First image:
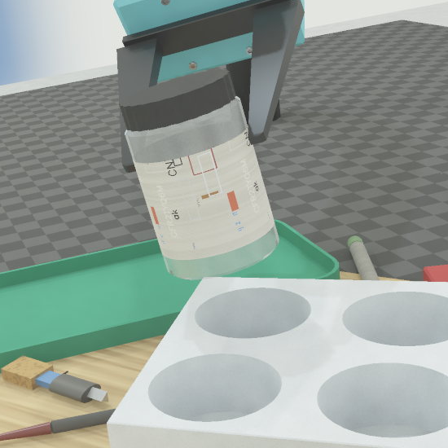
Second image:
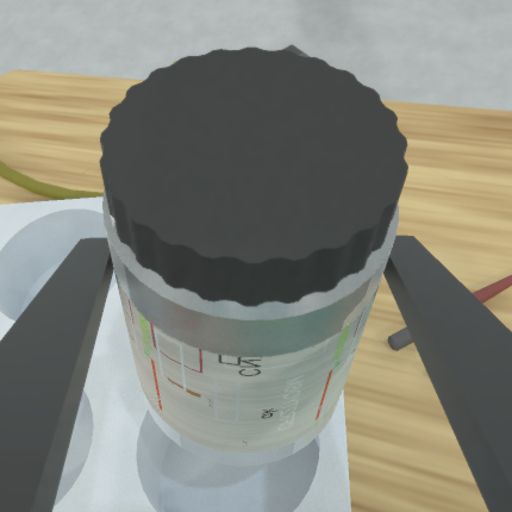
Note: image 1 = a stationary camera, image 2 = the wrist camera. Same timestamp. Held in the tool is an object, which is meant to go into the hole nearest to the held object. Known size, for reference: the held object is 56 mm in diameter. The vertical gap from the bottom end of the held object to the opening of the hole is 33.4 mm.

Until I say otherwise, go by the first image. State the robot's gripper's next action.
Tilt the object's tail end 10 degrees to the right and 2 degrees nearer to the camera, pivoting on its bottom. Shift the object 11 mm to the right and 6 mm further from the camera. Then slide it straight in.
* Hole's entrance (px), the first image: (252, 311)
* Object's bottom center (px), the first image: (223, 256)
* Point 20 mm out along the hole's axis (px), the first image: (248, 274)
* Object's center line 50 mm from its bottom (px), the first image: (194, 160)
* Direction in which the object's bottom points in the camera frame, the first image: [0.30, 0.92, 0.24]
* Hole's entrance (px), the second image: (225, 441)
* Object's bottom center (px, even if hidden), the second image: (240, 366)
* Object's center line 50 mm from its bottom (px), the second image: (245, 261)
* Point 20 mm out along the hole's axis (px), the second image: (214, 416)
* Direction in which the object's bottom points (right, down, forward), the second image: [0.02, 0.63, 0.78]
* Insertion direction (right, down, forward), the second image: [0.19, 0.62, 0.76]
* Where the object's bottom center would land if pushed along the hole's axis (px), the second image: (255, 414)
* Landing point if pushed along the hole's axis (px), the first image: (230, 318)
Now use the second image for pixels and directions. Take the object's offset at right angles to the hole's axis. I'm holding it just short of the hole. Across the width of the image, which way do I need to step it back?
To the left.
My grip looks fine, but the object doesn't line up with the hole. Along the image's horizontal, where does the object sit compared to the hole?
To the right of it.
